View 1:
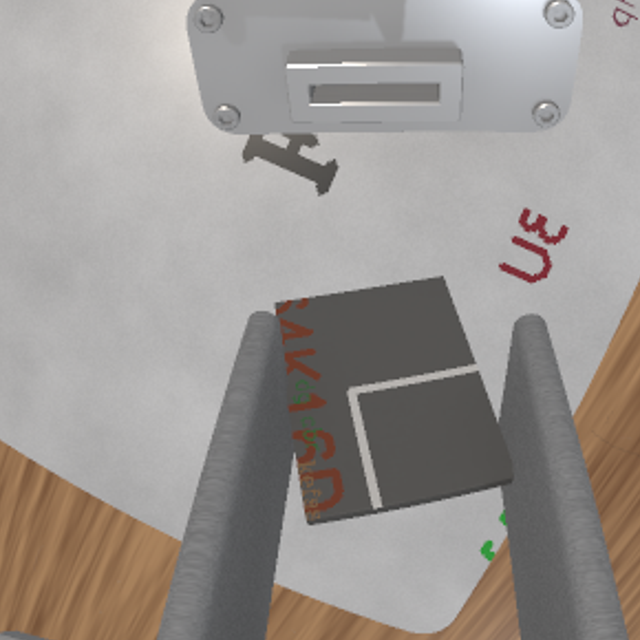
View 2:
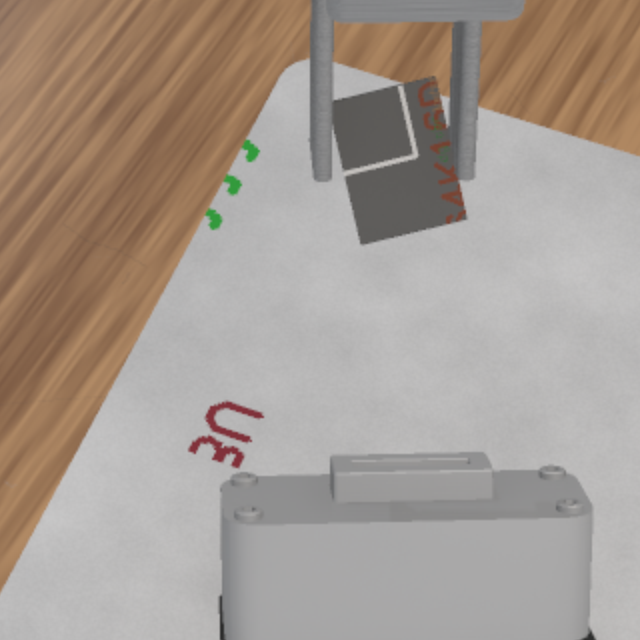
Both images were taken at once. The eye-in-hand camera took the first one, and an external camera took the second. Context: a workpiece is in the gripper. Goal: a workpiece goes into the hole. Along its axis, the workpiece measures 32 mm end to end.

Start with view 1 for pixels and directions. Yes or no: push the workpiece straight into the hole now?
No. Swing the workpiece's rear end 13° left, pivoting on its leading end. Then slide it straight in.
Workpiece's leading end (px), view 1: [360, 293]
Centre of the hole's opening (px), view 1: [374, 94]
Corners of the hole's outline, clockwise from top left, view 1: [309, 86], [439, 84], [439, 103], [311, 104]
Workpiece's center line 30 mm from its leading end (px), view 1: [409, 487]
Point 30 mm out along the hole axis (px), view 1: [367, 186]
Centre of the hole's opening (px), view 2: [410, 462]
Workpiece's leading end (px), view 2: [413, 231]
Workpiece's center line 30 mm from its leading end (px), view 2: [383, 98]
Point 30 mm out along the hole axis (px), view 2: [412, 333]
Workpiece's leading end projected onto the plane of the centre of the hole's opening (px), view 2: [411, 461]
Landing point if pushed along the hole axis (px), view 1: [373, 97]
